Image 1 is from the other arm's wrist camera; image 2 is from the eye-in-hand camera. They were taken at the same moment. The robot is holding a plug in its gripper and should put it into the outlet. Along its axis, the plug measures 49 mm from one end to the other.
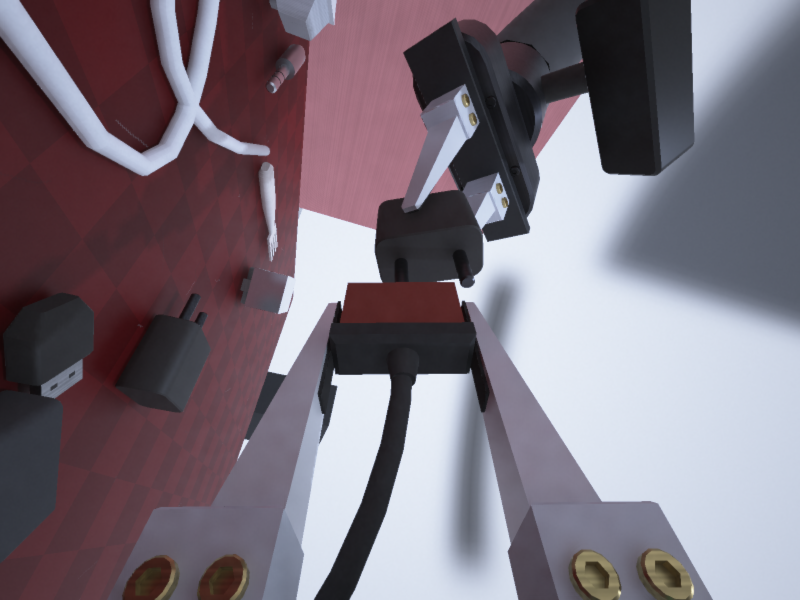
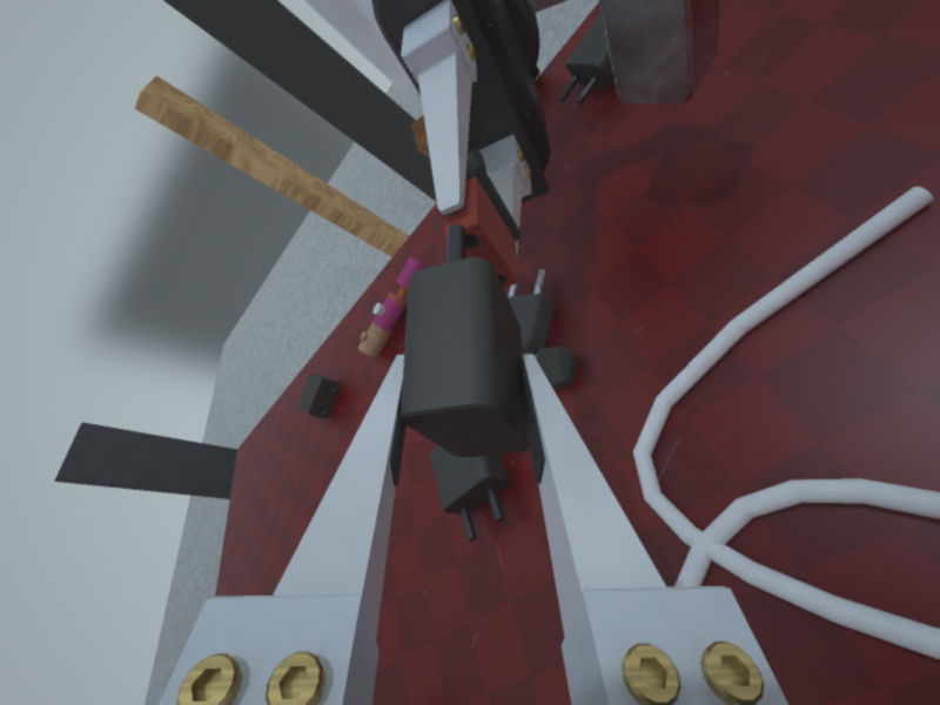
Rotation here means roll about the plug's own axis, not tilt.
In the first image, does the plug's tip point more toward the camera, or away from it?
toward

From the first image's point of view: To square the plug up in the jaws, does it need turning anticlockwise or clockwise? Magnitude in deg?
anticlockwise, 20°
